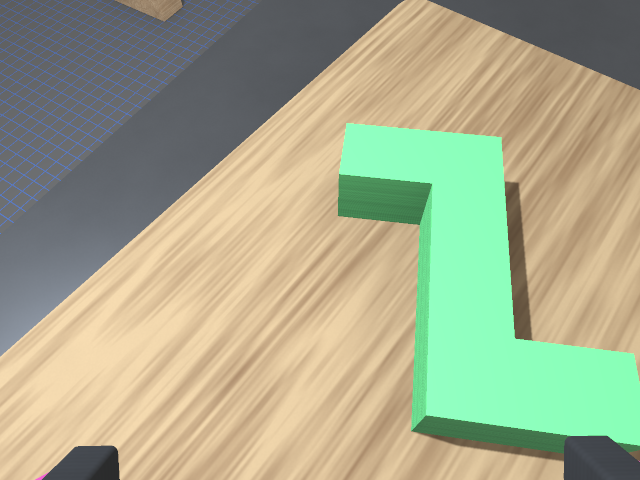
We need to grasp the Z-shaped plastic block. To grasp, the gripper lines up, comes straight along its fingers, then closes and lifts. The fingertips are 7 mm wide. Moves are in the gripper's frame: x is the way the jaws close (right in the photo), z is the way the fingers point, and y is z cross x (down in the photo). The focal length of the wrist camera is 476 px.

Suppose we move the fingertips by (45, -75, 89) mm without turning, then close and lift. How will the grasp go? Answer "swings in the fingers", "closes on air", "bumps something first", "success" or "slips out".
closes on air

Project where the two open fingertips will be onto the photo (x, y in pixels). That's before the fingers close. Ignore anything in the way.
(332, 137) and (568, 131)

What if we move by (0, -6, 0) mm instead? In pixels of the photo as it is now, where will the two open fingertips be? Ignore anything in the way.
(118, 436) and (563, 427)
